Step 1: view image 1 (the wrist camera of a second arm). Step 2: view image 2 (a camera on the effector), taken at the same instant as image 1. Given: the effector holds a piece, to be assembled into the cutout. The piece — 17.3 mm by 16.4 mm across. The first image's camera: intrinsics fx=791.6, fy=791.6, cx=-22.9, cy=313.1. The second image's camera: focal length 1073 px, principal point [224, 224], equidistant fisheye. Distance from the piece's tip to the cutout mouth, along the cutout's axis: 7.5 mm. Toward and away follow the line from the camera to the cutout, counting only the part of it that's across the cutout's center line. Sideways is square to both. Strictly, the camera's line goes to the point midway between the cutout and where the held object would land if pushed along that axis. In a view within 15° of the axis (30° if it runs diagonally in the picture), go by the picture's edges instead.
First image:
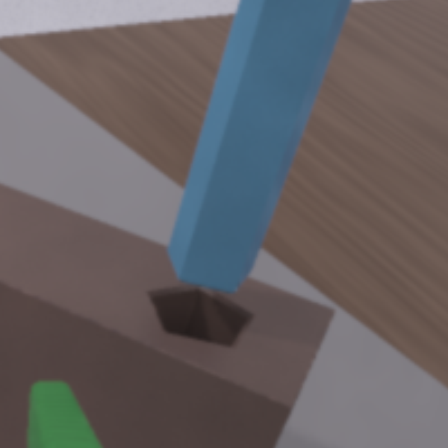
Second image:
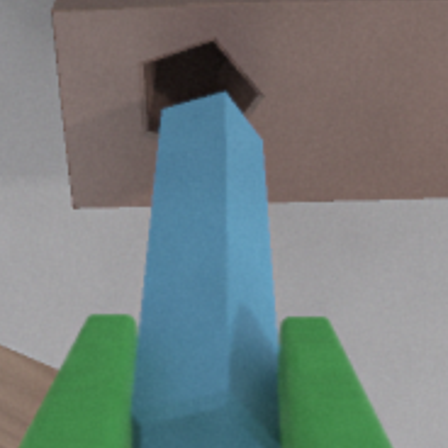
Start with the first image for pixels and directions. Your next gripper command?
Roll the piece 3° anticlockwise, as seen from its back end. Move the piece 1 mm to the right and 4 mm toward the viewer. Then slide it straight in.
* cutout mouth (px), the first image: [200, 313]
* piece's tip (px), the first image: [206, 271]
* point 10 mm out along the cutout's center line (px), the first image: [213, 272]
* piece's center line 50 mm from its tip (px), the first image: [290, 19]
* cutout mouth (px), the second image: [195, 98]
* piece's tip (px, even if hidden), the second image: [207, 136]
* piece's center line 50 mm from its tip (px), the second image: [203, 314]
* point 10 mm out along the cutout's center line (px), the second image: [194, 124]
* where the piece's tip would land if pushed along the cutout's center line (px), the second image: [207, 117]
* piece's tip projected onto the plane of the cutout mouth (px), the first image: [197, 301]
